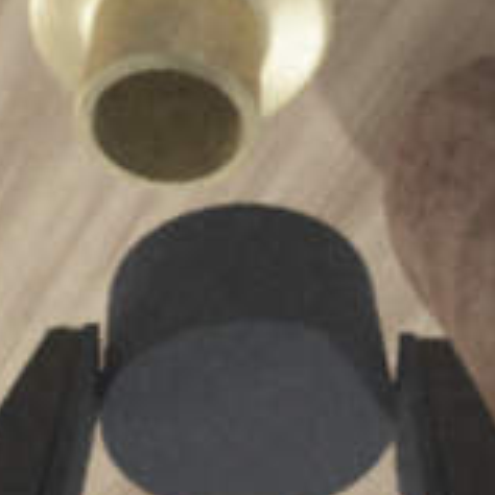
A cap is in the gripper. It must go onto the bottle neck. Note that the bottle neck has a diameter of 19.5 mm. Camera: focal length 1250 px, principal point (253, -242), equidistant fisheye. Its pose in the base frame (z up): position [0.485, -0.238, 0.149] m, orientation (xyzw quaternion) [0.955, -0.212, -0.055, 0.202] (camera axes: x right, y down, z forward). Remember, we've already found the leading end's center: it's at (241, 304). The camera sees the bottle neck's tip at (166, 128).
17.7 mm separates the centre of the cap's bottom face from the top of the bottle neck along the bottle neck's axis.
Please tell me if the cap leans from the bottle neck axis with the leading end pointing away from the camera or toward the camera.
Away
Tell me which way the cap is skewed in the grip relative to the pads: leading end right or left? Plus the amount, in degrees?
Left, 4°
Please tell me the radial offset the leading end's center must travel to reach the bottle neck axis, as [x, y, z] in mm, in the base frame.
[-4.2, 10.2, 0.0]
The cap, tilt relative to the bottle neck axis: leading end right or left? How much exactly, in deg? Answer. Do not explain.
Left, 3°
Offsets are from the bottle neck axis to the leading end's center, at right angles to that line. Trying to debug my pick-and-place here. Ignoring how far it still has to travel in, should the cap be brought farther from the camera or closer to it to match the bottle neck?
Closer
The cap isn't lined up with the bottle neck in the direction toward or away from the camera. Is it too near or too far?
Too far
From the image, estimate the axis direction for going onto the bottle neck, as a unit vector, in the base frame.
[0.00, 0.00, -1.00]
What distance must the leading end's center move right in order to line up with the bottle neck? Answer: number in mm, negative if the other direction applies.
-8.7
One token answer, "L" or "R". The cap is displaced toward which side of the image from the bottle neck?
R
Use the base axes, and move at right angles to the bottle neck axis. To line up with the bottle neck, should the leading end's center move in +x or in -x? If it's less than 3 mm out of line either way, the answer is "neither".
-x
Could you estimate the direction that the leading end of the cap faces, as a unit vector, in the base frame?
[-0.12, -0.10, -0.99]
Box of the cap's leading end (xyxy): [108, 200, 372, 395]
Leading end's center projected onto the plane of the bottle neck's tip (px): (245, 181)
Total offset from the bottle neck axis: 11.1 mm
